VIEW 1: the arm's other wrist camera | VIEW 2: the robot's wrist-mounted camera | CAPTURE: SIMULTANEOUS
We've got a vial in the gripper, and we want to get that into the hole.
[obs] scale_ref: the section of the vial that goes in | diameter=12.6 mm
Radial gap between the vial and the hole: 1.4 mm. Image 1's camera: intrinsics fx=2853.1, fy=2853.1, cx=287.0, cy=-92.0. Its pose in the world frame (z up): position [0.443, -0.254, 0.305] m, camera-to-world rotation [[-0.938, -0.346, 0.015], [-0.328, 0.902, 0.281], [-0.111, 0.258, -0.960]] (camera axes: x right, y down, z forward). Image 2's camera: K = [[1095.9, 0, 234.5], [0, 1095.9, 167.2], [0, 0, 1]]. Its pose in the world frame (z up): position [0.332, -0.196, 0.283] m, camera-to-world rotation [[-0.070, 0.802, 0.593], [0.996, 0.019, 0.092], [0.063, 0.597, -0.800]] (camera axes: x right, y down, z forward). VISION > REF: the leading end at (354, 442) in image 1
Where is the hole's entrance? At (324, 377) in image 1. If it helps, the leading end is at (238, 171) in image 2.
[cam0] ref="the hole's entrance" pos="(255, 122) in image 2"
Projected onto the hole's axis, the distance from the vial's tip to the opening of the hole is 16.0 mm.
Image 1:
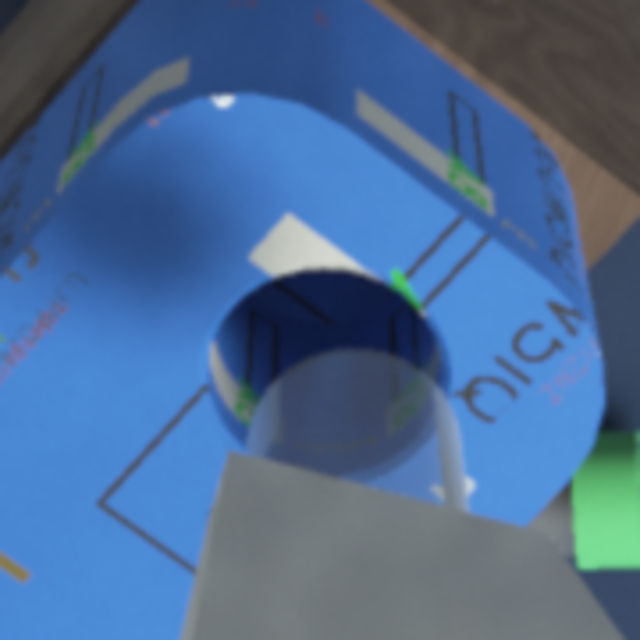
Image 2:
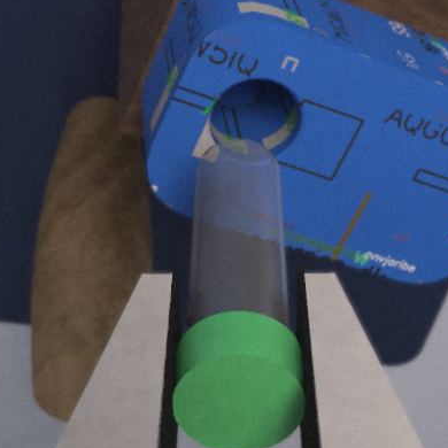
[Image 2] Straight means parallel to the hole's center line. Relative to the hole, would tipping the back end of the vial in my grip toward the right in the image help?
Yes

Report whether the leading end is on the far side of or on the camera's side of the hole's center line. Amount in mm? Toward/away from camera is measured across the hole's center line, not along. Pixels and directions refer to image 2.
1.5 mm to the camera's side

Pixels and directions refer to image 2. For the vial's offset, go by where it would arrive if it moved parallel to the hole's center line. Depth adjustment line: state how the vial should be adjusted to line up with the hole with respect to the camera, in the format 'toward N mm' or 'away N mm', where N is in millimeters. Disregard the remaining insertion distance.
away 1.5 mm

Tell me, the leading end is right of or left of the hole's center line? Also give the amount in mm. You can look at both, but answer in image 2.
4.6 mm left

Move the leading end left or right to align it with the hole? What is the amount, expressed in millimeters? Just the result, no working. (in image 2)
4.6 mm right
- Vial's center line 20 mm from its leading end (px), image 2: (238, 249)
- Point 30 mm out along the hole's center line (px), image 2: (283, 222)
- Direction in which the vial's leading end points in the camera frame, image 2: [0.00, -0.53, 0.85]
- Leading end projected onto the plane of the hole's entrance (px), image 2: (226, 121)
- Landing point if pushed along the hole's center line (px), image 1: (352, 315)

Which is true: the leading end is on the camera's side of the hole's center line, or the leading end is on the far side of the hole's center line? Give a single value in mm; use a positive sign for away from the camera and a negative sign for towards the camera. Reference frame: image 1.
-4.5

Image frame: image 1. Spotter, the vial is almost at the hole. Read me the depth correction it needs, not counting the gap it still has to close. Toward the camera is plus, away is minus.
-4.5 mm
